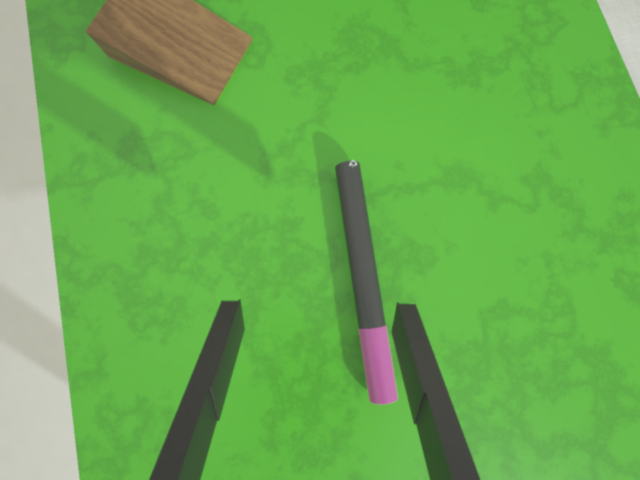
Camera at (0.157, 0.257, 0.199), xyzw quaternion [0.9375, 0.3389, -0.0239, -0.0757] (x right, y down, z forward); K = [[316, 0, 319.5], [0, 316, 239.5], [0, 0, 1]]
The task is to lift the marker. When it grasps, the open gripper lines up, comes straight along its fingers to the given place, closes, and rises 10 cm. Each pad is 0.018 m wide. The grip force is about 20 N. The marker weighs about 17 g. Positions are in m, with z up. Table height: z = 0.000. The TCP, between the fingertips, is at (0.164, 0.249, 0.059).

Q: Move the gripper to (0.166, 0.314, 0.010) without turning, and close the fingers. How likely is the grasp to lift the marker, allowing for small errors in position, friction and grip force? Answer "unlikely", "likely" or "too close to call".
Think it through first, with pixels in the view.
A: Open fingertips: (334, 225) and (441, 227)
Their height above the table: 0.010 m
Way in: clear.
The fingers overlap it by 0.015 m from their tips.
Width at the pads: 0.015 m
Once gripped, the pads press on it about 5° from head-on.
Weight: about 17 g
Center of mass: (364, 276)
The pads can hold that.
Answer: likely
